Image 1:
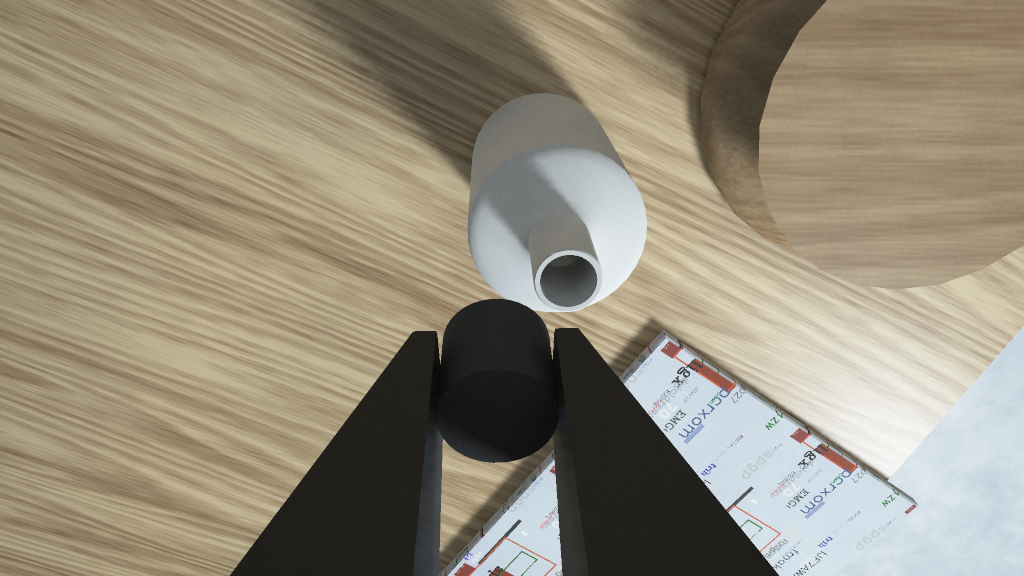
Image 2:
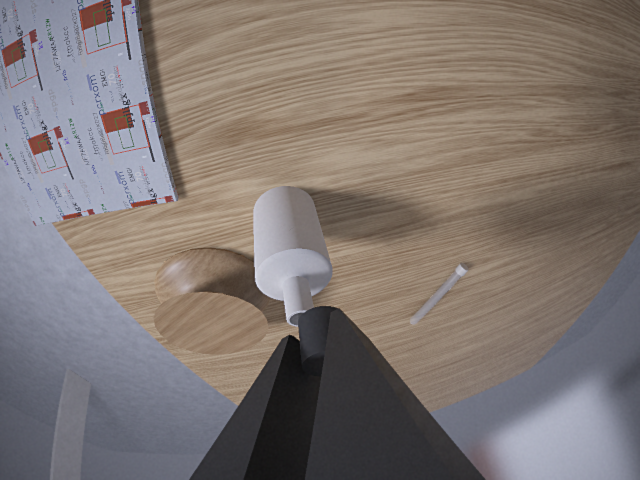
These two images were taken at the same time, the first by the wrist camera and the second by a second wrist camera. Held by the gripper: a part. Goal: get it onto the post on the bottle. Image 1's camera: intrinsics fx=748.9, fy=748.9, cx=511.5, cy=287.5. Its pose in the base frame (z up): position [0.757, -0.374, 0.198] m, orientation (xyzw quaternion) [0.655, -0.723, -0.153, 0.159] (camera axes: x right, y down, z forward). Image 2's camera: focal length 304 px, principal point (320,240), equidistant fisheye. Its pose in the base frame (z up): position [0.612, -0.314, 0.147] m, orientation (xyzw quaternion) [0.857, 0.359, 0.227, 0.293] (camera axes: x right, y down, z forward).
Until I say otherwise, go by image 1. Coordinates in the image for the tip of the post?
(568,281)

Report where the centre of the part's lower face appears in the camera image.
(496,342)

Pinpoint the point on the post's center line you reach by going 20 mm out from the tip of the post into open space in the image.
(581,335)

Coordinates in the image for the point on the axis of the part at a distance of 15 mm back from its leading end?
(497,400)

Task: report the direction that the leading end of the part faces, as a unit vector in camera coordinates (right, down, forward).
[-0.03, -0.52, 0.85]

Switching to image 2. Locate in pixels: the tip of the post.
(301,319)

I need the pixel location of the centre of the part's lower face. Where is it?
(321,320)

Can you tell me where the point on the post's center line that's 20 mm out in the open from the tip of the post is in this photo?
(308,360)

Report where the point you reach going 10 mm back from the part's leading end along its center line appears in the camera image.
(325,342)

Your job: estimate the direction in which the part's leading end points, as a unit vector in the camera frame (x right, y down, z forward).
[-0.12, -0.60, 0.79]

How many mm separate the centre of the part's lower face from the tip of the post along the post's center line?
10.4 mm

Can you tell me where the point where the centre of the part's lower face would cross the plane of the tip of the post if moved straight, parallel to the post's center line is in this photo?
(317,299)

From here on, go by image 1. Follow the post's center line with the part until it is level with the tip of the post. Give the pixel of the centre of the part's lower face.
(495,314)

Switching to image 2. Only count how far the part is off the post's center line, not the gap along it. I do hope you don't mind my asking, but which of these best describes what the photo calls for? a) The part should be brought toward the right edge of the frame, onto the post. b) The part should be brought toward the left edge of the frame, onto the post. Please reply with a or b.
b

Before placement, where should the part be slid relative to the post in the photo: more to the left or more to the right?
It should be slid more to the left.

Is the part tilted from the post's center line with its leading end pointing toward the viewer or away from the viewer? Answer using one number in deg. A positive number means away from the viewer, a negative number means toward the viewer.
5

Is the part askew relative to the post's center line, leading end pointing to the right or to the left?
Right

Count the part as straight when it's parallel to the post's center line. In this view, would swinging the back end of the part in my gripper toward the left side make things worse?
Yes

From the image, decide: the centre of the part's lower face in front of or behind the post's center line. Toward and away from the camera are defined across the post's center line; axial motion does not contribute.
In front
